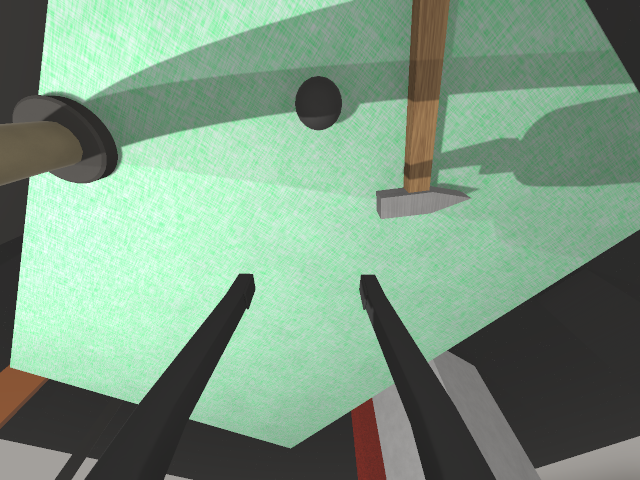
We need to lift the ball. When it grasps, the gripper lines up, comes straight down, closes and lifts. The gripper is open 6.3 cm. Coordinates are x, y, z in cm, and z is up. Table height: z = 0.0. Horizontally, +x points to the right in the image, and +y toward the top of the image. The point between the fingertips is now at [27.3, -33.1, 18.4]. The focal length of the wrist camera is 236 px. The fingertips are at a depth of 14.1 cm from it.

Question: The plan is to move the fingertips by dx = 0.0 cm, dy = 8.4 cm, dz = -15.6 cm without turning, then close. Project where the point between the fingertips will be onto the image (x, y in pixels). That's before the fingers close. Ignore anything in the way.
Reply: [311, 112]

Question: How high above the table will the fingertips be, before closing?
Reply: 2.8 cm

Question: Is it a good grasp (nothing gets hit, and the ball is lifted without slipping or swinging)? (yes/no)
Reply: yes

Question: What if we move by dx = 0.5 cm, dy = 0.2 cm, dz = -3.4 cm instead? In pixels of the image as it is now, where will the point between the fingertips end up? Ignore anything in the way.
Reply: [316, 248]

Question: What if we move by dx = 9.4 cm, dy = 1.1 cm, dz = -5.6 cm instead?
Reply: [431, 223]
